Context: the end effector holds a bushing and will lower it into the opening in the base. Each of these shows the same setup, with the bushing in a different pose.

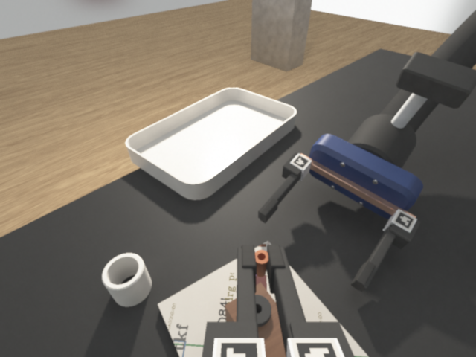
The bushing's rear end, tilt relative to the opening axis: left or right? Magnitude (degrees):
2° left
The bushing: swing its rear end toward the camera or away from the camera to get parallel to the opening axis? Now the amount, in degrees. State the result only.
1° away
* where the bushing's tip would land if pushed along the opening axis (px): (257, 304)

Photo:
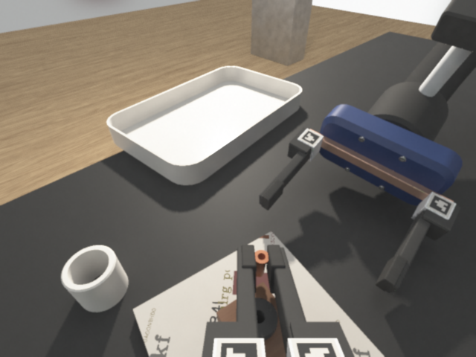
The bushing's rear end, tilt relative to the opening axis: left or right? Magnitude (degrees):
2° right
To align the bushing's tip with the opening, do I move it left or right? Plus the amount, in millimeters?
2.8 mm right
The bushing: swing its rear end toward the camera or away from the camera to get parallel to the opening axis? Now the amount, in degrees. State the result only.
1° toward
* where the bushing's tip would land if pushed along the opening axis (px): (258, 272)

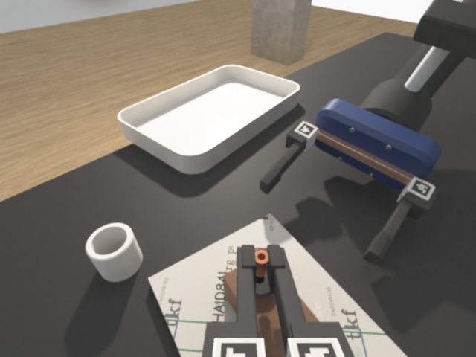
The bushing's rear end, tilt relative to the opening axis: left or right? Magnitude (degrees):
0°
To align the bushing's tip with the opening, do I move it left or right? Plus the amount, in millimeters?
0.0 mm
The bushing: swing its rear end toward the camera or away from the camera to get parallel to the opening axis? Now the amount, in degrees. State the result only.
0°
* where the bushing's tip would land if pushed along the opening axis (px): (259, 278)

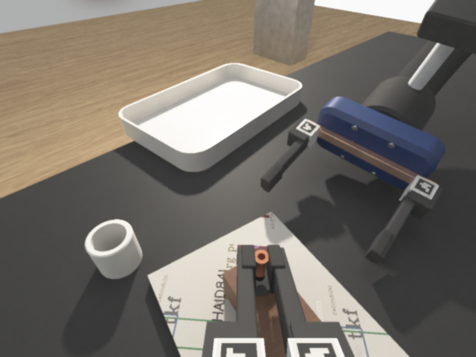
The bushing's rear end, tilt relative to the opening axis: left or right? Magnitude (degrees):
0°
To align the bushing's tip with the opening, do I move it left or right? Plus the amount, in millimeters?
0.0 mm
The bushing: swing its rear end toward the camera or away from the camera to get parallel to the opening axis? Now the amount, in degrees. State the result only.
0°
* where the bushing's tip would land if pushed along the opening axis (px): (259, 276)
